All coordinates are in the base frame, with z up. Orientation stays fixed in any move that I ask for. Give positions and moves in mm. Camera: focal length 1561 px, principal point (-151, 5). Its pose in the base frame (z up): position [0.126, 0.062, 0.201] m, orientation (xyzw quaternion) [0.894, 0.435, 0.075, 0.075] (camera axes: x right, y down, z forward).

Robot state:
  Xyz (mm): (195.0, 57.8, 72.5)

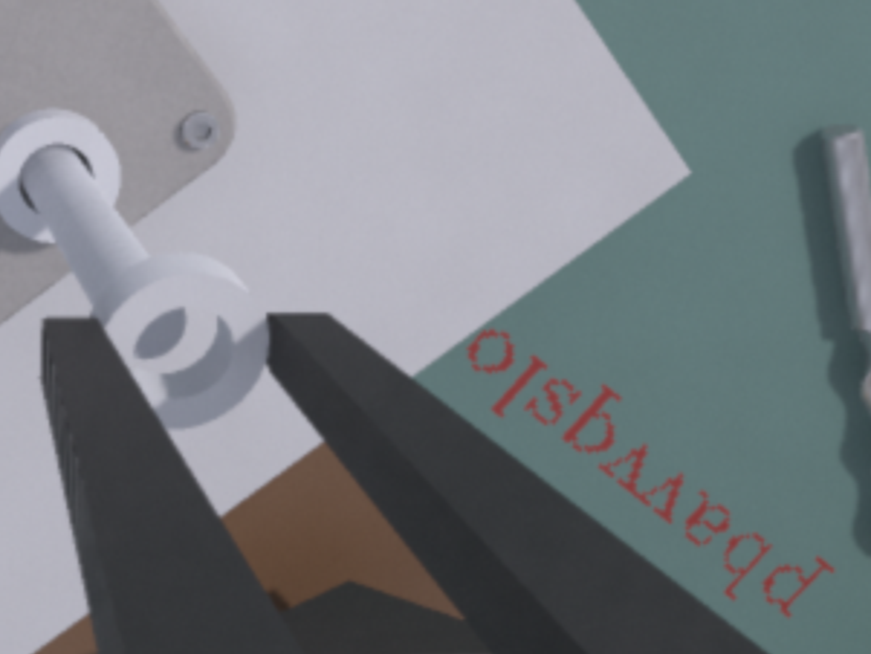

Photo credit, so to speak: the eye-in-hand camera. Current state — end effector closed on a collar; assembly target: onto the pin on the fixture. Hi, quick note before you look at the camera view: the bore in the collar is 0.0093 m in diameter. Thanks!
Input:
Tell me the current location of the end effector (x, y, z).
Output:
(195.0, 57.8, 72.5)
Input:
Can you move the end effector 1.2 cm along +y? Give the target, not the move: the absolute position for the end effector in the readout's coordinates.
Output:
(195.0, 69.8, 72.5)
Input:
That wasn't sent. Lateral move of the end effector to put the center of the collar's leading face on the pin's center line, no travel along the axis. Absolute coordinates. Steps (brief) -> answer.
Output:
Now at (195.0, 57.8, 72.5)
Move by (0.2, -1.3, 0.0)
x: 195.0 + 0.2 = 195.2
y: 57.8 - 1.3 = 56.5
z: 72.5 + 0.0 = 72.5
=> (195.2, 56.5, 72.5)
